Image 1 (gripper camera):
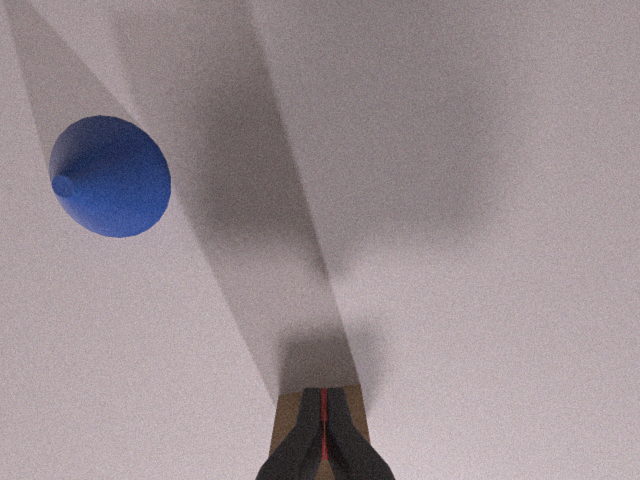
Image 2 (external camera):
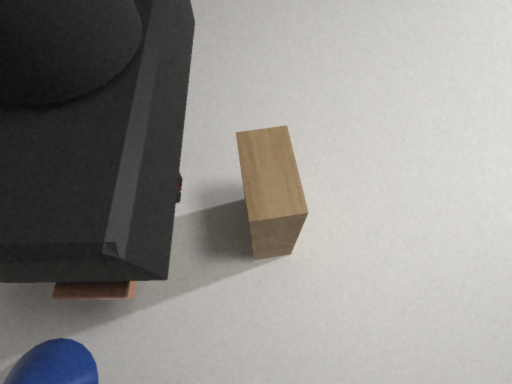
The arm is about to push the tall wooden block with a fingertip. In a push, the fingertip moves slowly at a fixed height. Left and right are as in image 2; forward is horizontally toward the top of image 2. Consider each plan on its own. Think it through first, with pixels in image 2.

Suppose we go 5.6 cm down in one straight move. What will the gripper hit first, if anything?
Path of the gripper's tip: (167, 189) to (189, 221)
Height above the table: 6.7 cm to 1.1 cm
Nothing is in the way.
Answer: Nothing

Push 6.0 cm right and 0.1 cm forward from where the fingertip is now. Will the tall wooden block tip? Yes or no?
Center of mass: (267, 203)
Path: (167, 189) to (274, 187)
The push is 6.7 cm up, and the edge of the base is 1.4 cm past the center of mass.
Tipping takes table friction over about 0.2, and most tables have more.
Answer: Yes
